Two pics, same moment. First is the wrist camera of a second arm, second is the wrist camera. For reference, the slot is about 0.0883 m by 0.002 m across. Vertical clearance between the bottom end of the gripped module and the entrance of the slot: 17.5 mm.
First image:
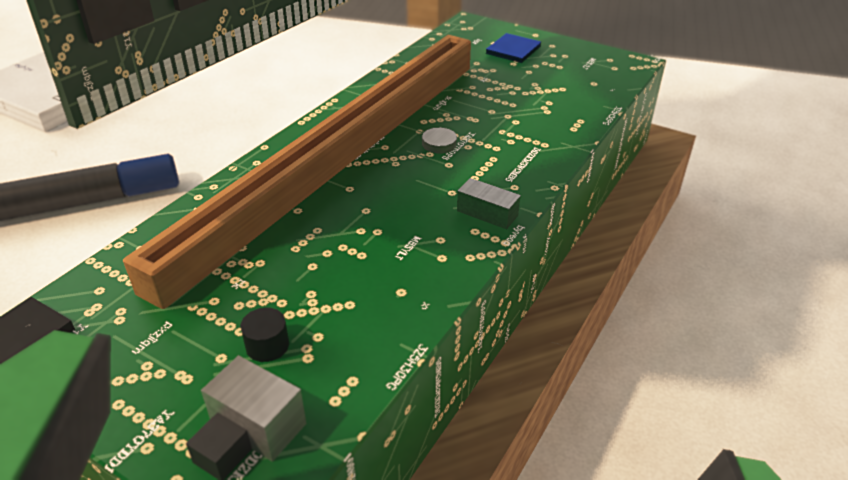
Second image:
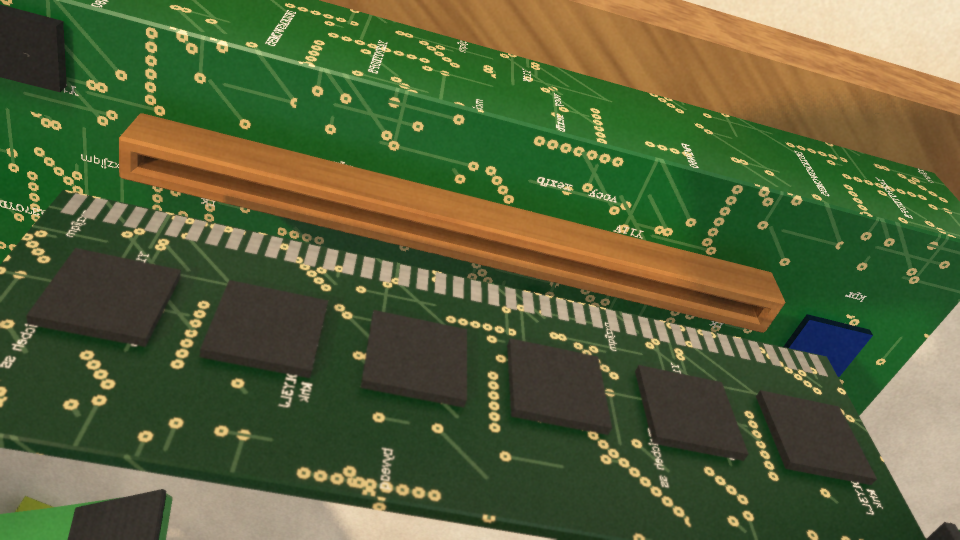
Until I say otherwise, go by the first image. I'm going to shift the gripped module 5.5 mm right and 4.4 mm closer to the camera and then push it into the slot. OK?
No. Swing the gripped module's rear end 2° closer to the camera, pivoting on its leading end. Then make that move, and slide it straight in.
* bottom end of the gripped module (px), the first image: [294, 24]
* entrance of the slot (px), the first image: [336, 124]
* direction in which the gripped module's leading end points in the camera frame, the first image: [-0.01, 0.79, 0.61]
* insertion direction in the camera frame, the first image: [-0.01, 0.77, 0.64]
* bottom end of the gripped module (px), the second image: [474, 284]
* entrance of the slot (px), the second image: [466, 243]
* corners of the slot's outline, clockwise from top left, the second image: [150, 160], [753, 308], [747, 317], [149, 172]
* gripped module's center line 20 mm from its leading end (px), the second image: [475, 419]
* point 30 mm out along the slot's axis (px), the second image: [455, 409]
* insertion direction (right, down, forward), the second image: [0.03, -0.60, 0.80]
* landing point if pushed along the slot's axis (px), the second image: [478, 201]
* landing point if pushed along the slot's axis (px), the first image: [305, 114]
